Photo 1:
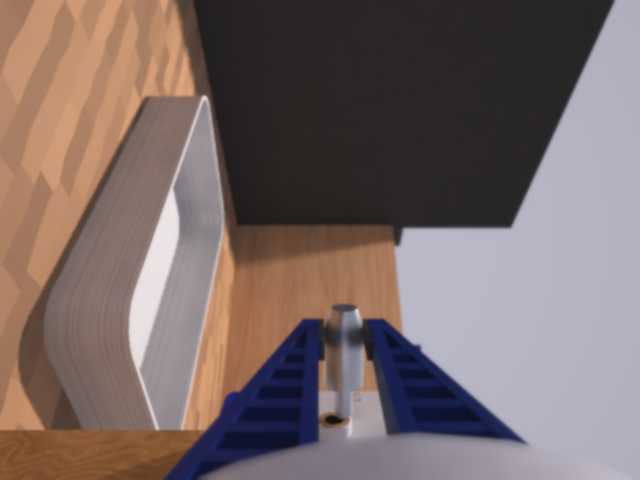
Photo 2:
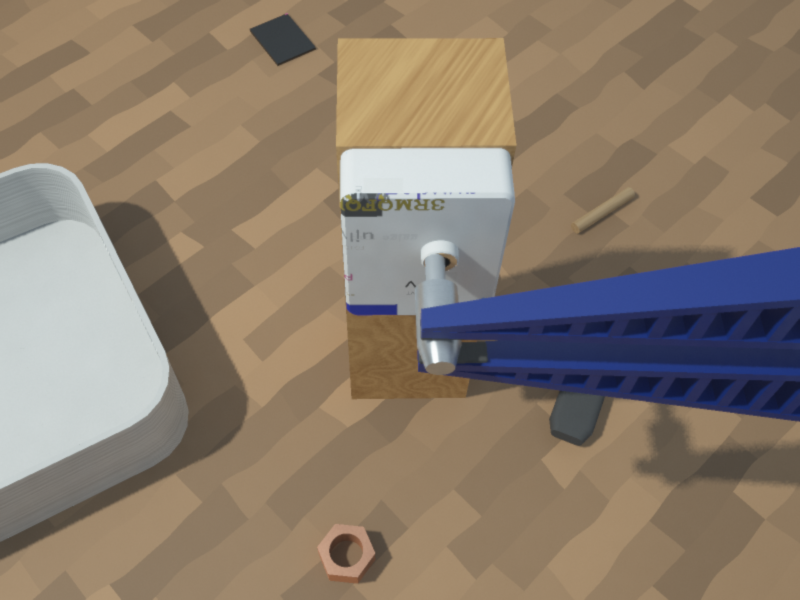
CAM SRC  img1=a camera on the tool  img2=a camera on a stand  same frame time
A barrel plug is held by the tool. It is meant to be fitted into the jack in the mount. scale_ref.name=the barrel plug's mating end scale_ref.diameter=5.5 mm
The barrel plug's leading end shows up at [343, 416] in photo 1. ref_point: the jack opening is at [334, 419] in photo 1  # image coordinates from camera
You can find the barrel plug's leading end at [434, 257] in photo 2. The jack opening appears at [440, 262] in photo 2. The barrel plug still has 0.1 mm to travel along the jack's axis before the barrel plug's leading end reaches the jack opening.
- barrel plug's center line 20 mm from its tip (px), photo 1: [343, 355]
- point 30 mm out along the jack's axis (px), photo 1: [334, 326]
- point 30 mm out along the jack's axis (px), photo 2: [445, 355]
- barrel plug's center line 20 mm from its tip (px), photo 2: [437, 318]
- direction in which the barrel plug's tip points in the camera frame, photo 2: [-0.02, -0.86, 0.52]
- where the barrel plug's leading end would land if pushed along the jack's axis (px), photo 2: [434, 256]
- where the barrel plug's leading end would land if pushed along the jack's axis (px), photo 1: [343, 416]
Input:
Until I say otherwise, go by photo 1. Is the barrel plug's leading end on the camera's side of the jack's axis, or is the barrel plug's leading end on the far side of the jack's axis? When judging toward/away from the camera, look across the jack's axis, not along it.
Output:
far side
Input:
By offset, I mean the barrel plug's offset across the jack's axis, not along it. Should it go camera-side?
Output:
Yes.
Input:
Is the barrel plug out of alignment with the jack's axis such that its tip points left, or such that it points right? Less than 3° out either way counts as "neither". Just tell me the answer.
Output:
neither
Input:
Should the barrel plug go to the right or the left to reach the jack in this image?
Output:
The left
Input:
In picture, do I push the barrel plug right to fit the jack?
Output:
No
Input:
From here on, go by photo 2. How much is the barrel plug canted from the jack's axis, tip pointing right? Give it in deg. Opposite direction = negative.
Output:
0.0
